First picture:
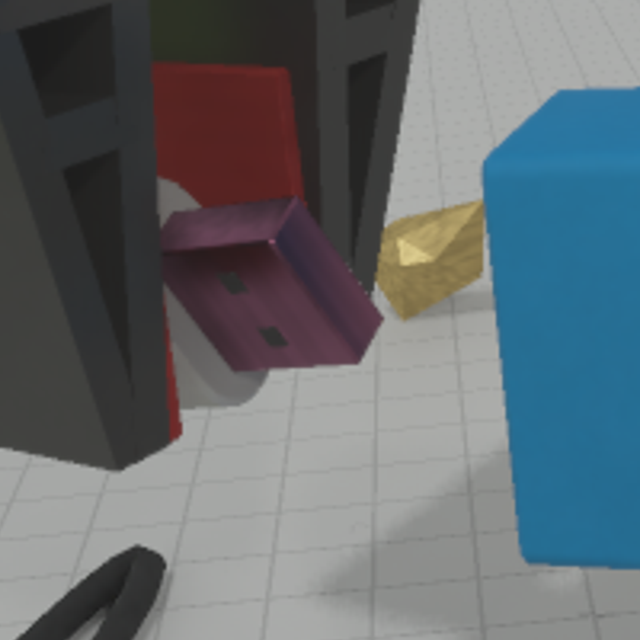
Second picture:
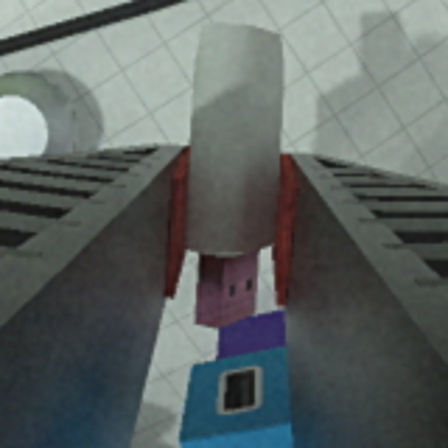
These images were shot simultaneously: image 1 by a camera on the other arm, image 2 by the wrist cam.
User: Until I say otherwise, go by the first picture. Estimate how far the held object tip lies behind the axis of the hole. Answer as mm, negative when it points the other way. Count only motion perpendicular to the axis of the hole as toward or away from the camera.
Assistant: 0
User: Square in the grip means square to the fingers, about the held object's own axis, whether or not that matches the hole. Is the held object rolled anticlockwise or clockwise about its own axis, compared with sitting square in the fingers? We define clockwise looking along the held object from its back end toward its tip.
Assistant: clockwise
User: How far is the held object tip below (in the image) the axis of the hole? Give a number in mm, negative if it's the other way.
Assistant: -2
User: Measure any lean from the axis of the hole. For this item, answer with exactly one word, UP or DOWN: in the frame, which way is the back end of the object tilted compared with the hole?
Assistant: DOWN
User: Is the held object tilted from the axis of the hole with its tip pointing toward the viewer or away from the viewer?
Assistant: toward
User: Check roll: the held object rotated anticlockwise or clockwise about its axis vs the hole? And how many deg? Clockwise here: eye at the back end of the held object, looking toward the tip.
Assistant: clockwise, 27°
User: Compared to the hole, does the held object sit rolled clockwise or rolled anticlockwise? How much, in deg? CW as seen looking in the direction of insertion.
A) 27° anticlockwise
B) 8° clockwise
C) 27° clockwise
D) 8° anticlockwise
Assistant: C
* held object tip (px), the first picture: (330, 280)
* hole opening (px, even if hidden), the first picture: (539, 317)
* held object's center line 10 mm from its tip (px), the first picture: (222, 290)
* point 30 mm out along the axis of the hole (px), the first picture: (123, 314)
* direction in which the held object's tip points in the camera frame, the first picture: [0.77, -0.14, -0.62]
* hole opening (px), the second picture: (239, 389)
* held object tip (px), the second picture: (225, 319)
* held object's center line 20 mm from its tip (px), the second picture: (233, 197)
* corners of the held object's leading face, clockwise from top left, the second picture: (193, 324), (231, 309), (256, 314), (218, 330)
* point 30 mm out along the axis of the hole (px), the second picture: (196, 229)
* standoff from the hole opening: 15 mm
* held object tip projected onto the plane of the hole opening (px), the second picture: (246, 394)
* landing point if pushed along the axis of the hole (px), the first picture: (541, 281)
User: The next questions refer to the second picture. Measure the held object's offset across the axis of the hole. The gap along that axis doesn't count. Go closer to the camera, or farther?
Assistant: Farther.
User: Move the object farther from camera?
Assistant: Yes
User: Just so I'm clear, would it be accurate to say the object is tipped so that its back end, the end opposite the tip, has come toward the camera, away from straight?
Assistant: No
